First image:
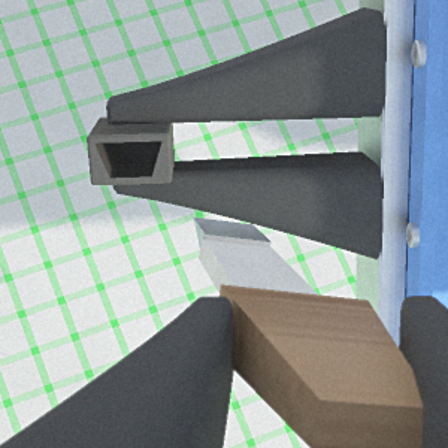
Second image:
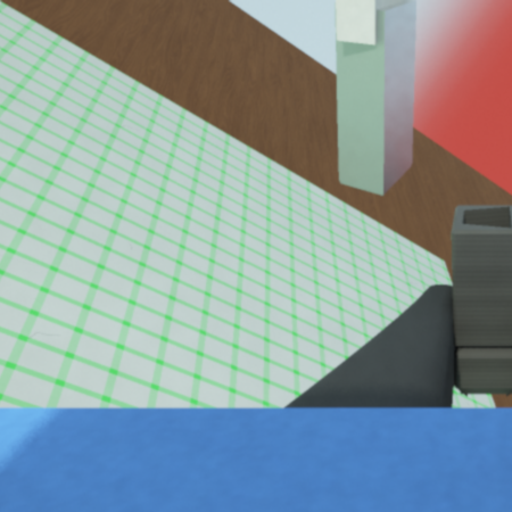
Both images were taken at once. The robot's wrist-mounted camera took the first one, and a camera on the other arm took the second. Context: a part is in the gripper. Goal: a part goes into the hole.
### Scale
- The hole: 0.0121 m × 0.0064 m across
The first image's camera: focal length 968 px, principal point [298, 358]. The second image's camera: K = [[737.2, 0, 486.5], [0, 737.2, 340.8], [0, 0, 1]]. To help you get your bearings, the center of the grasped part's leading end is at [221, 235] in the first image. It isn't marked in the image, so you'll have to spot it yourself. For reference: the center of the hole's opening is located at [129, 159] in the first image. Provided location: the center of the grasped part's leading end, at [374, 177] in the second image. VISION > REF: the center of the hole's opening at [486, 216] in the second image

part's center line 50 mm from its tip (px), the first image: [274, 303]
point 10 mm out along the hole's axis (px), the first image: [125, 171]
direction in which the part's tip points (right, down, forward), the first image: [-0.22, -0.30, 0.93]
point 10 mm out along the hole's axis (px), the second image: [486, 140]
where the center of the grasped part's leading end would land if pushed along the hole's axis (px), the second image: [378, 249]
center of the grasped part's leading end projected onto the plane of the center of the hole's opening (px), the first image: [220, 224]
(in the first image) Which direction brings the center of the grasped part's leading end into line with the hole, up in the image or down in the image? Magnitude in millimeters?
up, 12 mm
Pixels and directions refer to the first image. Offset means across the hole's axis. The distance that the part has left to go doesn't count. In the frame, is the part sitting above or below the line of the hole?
Below
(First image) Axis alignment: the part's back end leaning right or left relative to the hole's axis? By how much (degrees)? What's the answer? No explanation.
right, 7°
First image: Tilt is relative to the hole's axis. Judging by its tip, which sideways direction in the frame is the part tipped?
Left
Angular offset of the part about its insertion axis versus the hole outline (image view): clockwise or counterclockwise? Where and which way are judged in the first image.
clockwise
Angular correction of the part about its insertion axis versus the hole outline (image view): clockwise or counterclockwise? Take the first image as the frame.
counterclockwise
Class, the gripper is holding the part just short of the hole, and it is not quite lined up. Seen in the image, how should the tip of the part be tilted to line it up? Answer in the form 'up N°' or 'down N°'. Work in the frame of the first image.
up 5°
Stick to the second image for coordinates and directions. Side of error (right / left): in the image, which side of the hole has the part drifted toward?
Left
